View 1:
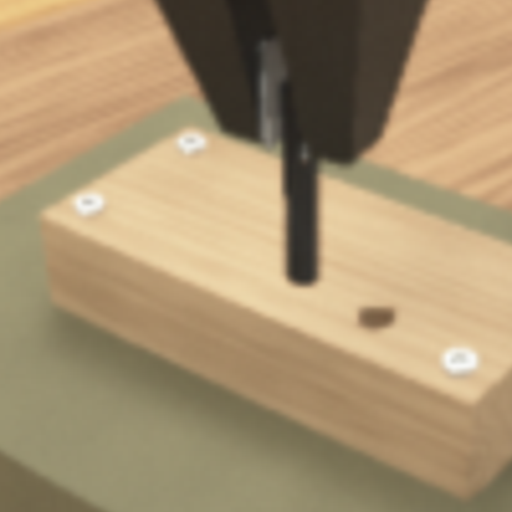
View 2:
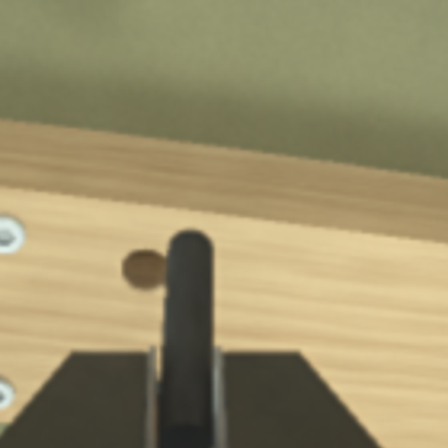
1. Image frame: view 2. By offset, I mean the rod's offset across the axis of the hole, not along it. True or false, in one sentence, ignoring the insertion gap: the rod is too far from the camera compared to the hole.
False, it is not too far from the camera.
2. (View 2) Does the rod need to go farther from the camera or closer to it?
Farther from the camera, by 10.0 mm.
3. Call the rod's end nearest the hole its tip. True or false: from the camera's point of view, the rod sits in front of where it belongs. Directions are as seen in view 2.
True
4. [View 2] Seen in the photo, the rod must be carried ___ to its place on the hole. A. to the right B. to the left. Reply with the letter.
B
